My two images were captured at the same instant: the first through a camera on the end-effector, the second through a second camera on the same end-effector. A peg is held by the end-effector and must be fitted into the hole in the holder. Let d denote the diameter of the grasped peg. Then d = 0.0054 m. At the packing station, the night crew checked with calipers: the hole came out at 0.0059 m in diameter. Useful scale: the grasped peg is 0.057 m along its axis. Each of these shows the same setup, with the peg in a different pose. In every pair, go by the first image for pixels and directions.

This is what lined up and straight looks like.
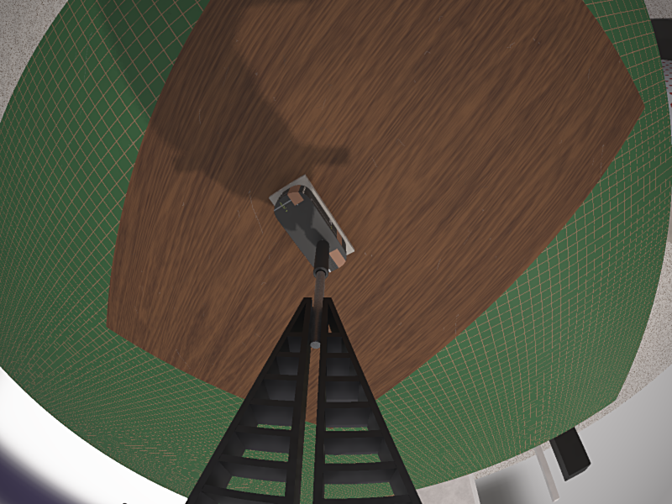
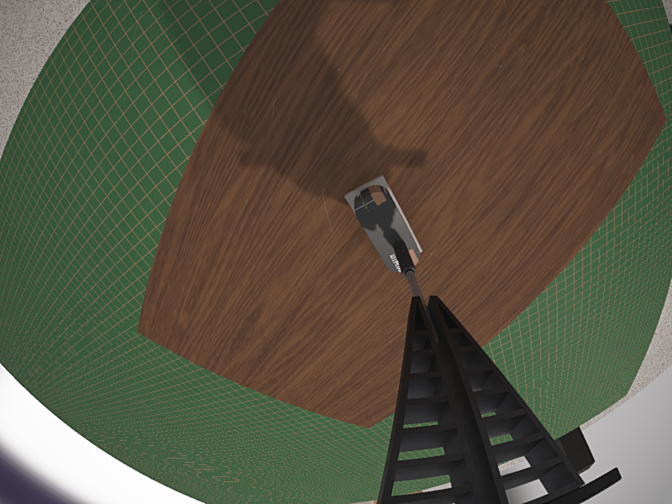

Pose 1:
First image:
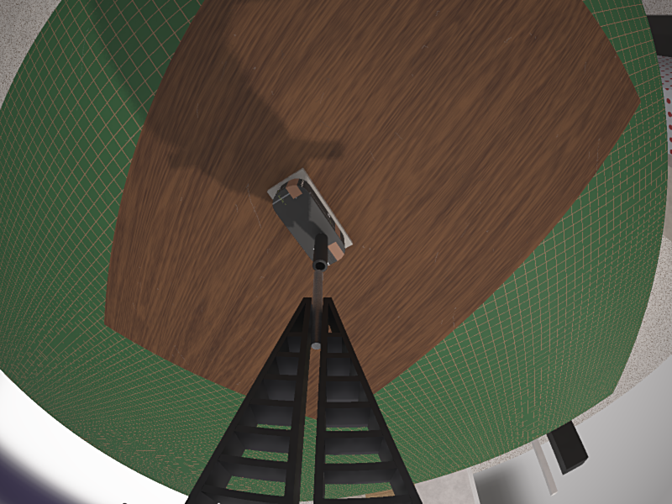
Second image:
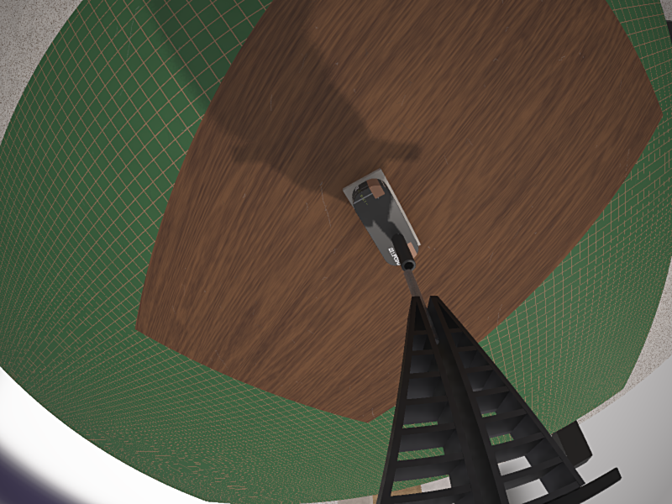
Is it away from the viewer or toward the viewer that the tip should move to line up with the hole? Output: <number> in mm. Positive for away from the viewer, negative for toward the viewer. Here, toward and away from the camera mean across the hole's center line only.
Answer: -2.6

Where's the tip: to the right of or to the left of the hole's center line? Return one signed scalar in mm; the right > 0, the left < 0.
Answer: -0.8

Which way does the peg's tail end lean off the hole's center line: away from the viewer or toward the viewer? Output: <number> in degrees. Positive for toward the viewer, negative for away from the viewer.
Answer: -0.8

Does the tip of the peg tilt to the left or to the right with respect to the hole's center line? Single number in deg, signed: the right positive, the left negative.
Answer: -1.0
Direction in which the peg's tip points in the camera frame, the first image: [-0.03, -0.52, 0.85]

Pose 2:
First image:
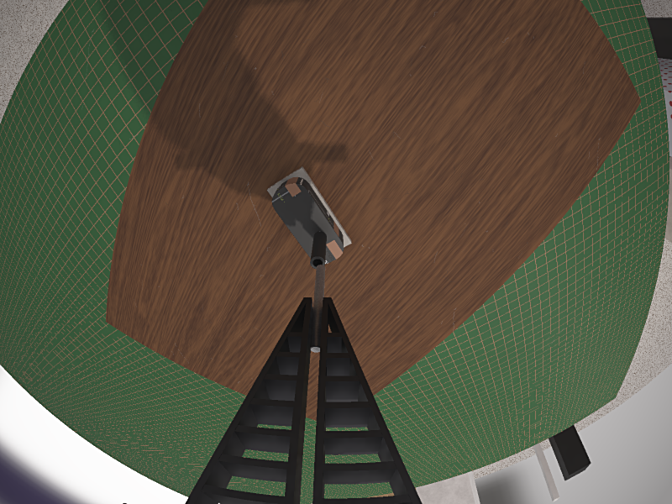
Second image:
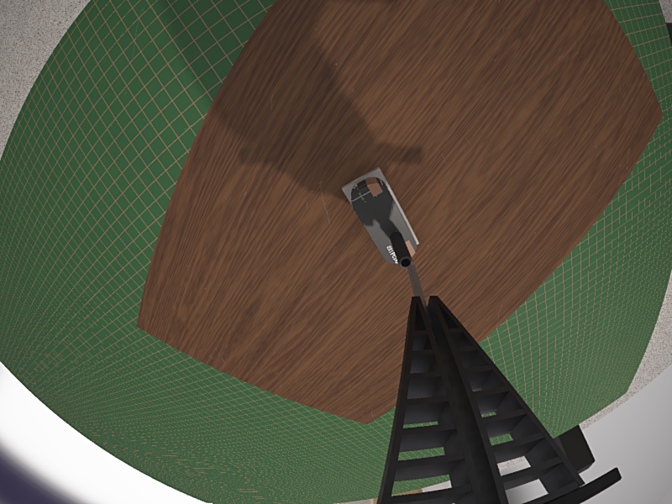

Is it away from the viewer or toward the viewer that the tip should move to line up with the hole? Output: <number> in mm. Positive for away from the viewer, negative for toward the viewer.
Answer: 0.5

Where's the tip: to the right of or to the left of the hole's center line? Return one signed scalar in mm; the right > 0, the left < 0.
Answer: 2.1

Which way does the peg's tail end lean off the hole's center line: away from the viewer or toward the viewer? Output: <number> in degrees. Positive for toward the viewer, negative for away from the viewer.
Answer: -8.3

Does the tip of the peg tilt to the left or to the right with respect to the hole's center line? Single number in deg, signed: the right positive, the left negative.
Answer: -0.6
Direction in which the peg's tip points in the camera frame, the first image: [0.00, -0.62, 0.79]

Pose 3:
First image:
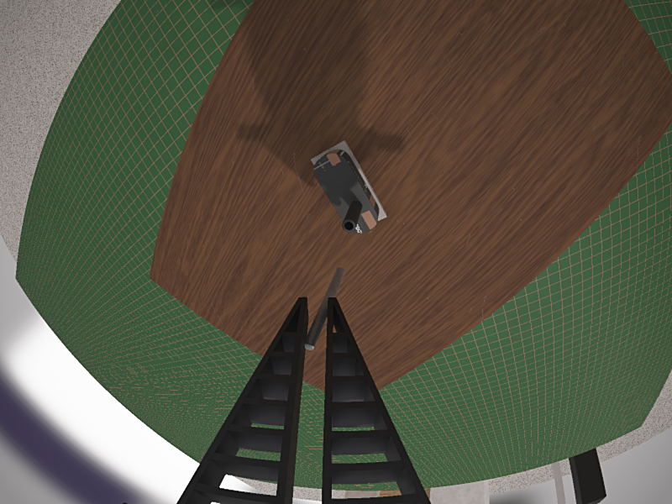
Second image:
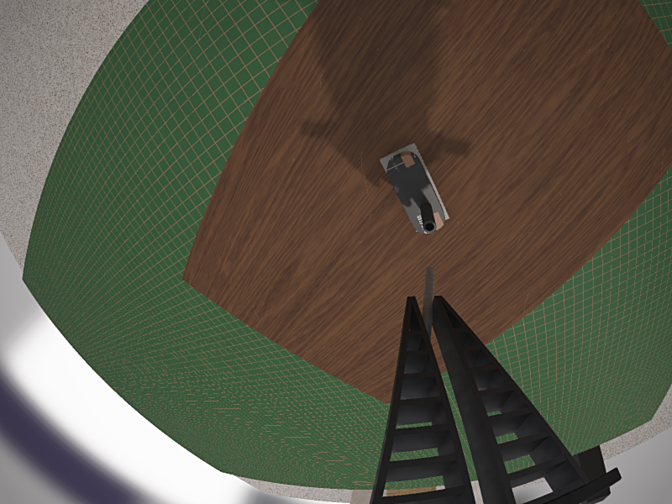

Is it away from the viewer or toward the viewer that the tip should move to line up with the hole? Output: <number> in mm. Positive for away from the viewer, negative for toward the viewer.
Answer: -14.4

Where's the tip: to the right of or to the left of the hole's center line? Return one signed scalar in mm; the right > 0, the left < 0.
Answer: 4.4

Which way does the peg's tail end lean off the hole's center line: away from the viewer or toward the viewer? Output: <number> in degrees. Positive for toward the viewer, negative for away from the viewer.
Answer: -6.1

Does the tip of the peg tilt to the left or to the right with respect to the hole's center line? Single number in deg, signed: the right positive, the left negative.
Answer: 2.8
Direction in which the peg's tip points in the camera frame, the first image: [0.27, -0.57, 0.78]

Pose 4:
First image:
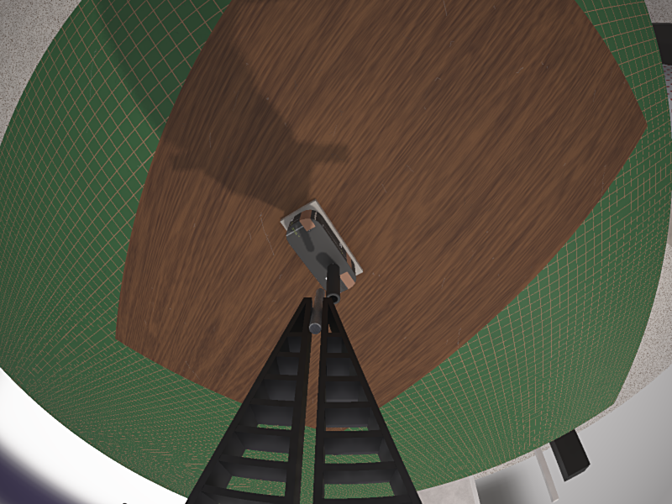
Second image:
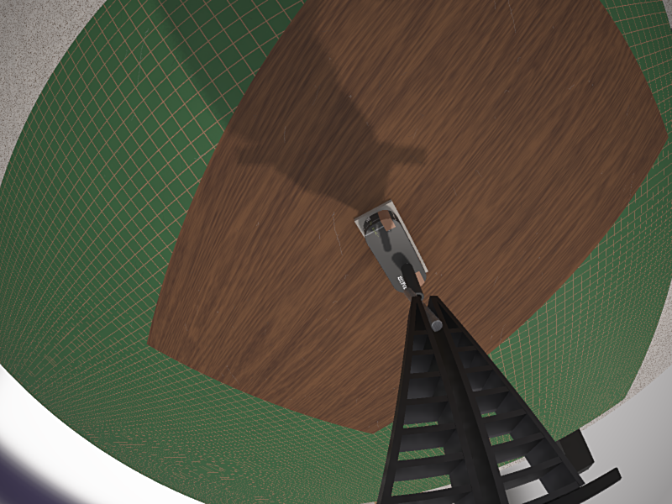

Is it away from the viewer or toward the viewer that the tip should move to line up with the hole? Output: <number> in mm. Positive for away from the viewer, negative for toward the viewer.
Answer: 6.1

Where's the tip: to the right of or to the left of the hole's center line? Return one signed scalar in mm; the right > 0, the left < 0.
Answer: -8.0

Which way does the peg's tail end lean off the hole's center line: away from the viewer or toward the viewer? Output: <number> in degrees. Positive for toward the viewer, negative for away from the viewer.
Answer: 21.3
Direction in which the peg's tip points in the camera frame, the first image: [-0.01, -0.15, 0.99]
